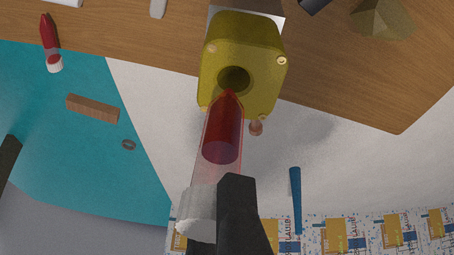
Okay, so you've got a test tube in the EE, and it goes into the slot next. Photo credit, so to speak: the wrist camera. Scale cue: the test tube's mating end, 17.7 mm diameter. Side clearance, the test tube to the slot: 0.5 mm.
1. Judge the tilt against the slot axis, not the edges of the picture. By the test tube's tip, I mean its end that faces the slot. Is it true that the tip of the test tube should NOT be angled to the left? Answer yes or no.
no
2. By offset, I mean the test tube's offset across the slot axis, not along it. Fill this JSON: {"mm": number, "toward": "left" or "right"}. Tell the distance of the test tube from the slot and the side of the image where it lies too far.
{"mm": 2.2, "toward": "left"}
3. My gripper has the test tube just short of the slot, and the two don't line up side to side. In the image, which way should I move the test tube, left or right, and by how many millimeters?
Right, 2.2 mm
